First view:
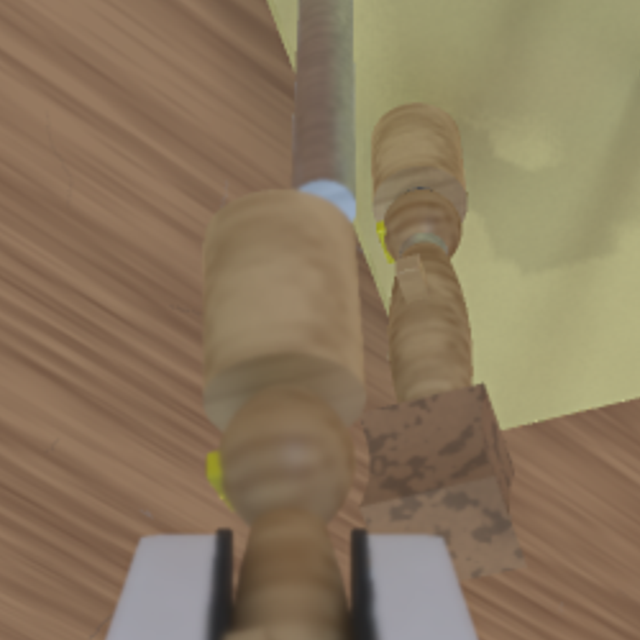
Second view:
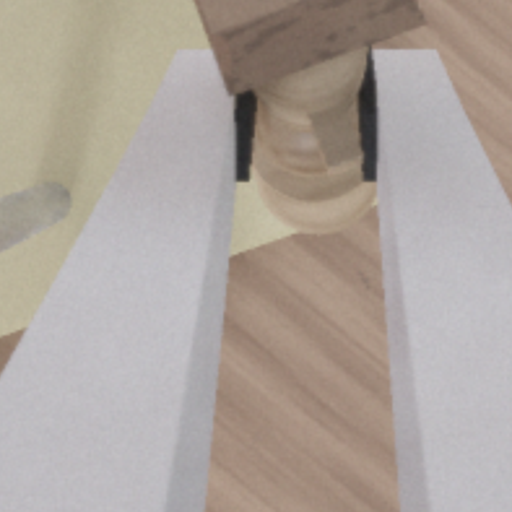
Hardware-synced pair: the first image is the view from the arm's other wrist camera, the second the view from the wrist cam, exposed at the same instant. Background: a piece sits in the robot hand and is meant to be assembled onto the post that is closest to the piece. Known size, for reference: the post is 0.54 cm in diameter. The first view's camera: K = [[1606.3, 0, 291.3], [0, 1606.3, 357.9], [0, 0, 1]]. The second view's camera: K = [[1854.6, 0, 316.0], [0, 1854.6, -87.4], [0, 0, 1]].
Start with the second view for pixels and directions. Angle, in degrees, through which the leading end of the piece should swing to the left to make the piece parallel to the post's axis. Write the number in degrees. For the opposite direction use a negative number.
3
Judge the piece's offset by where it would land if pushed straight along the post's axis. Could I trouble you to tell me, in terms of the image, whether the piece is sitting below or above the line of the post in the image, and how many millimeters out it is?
Below, 3.7 mm
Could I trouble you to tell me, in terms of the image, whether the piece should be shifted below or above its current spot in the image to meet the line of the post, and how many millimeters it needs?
Above, 3.7 mm
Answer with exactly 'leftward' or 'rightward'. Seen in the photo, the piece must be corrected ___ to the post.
leftward
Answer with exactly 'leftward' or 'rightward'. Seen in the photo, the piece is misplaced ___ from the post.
rightward
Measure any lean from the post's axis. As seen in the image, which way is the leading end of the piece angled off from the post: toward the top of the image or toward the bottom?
bottom
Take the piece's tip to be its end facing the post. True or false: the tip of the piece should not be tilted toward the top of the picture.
False
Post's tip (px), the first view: (323, 208)
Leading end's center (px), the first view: (279, 238)
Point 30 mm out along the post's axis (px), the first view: (320, 456)
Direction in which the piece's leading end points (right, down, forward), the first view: [-0.03, -0.80, 0.60]
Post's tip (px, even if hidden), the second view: (282, 129)
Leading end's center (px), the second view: (318, 172)
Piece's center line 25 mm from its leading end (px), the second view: (310, 103)
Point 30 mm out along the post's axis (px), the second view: (283, 134)
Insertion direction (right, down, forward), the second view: [-0.02, 0.10, 0.99]
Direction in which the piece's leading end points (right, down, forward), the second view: [0.03, 0.35, 0.94]
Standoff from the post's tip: 9.7 mm
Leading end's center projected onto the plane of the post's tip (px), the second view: (316, 168)
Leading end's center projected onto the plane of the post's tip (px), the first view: (282, 169)
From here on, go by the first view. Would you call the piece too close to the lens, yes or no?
Yes
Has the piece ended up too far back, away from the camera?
No
